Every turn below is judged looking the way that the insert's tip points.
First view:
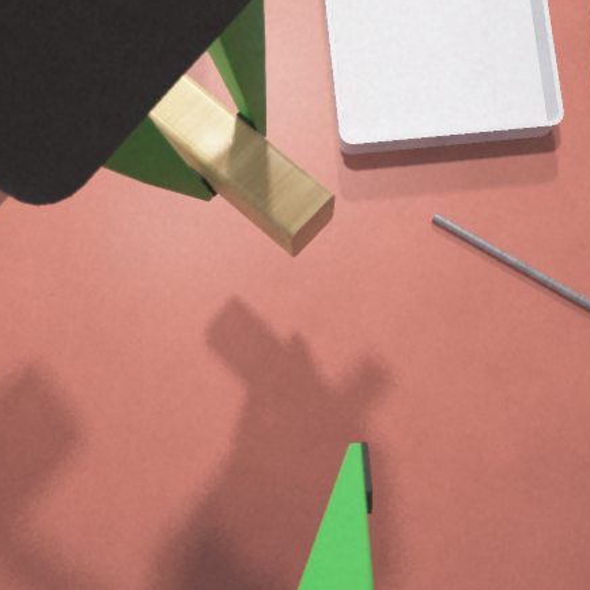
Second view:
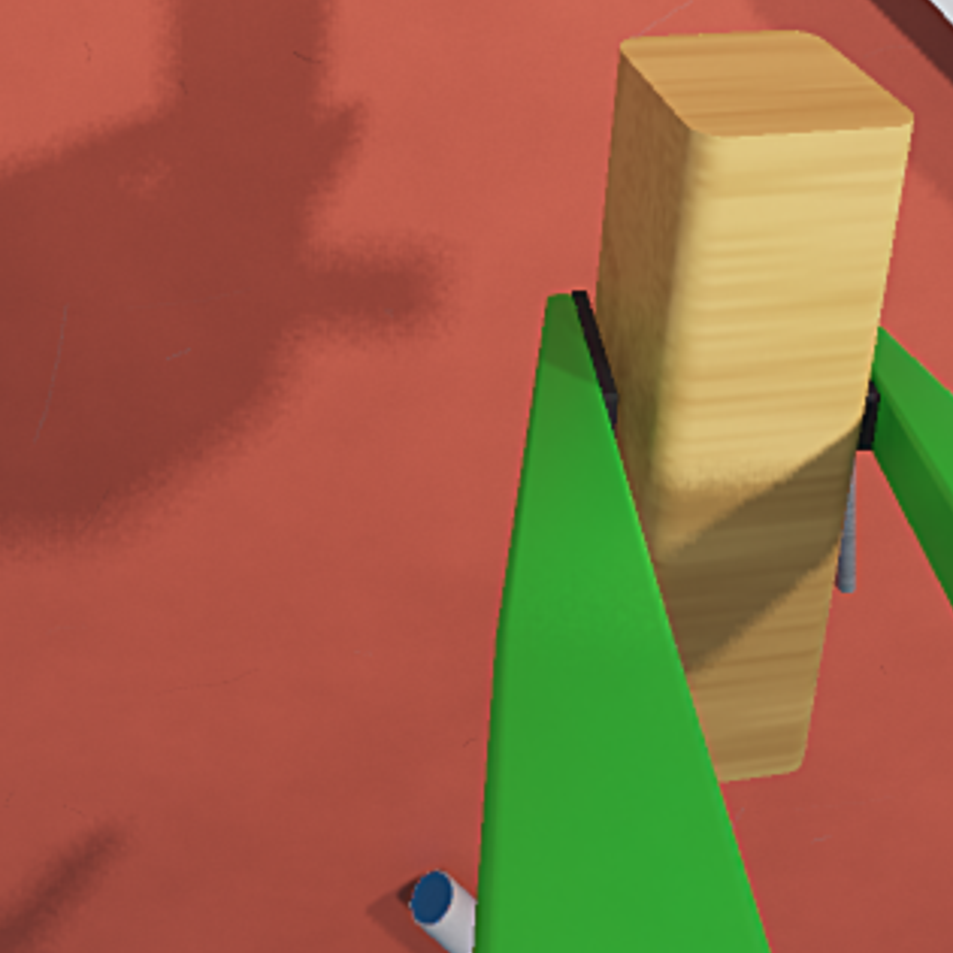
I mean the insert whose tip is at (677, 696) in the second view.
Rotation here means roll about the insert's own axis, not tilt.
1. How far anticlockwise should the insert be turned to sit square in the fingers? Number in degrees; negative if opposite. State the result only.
-9.7
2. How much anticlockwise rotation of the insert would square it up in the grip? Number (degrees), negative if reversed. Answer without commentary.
-9.7
